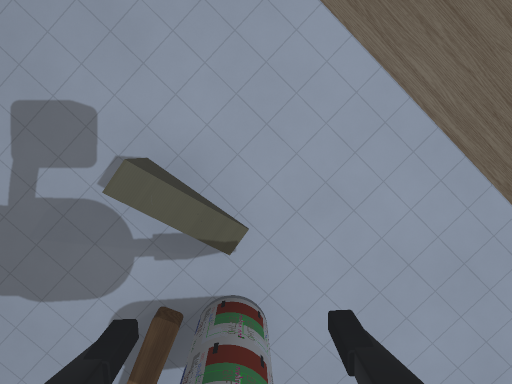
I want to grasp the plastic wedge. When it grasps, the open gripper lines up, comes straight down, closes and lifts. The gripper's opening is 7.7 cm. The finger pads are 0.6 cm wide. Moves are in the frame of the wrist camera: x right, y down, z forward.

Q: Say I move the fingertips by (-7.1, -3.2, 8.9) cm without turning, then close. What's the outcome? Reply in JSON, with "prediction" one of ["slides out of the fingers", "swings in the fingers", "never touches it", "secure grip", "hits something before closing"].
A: {"prediction": "hits something before closing"}

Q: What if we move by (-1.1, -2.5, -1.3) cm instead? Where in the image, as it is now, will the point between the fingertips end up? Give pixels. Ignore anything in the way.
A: (202, 269)

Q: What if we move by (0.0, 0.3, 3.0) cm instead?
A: (237, 306)
